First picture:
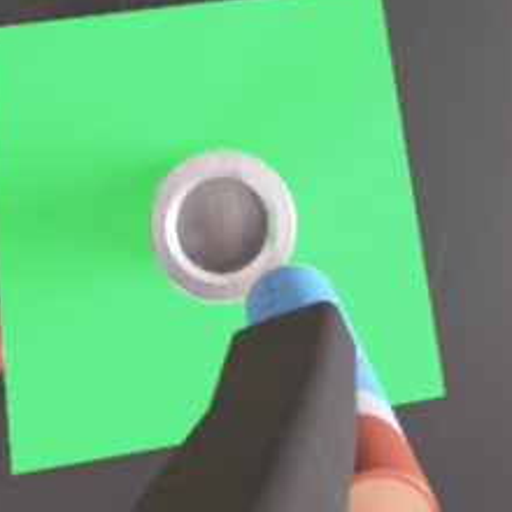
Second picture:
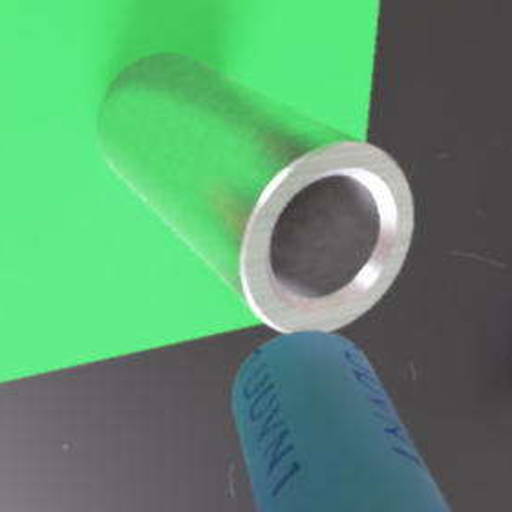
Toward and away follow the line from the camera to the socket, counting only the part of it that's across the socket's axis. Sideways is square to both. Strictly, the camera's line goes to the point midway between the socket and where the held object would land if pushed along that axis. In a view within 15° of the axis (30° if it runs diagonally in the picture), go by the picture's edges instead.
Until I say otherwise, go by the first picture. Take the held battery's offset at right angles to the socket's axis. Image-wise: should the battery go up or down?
Up
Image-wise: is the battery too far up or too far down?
Too far down
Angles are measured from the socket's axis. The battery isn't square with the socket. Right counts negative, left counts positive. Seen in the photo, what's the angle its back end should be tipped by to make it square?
3°
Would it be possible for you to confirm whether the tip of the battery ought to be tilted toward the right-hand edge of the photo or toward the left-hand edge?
It ought to be tilted toward the right-hand edge.
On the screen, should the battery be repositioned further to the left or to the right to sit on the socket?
It should be repositioned further to the left.
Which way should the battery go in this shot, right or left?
It should go left.
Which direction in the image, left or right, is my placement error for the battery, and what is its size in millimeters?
Right, 9.5 mm
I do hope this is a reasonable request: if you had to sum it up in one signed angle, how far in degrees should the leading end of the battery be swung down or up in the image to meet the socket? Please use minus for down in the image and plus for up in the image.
-19°
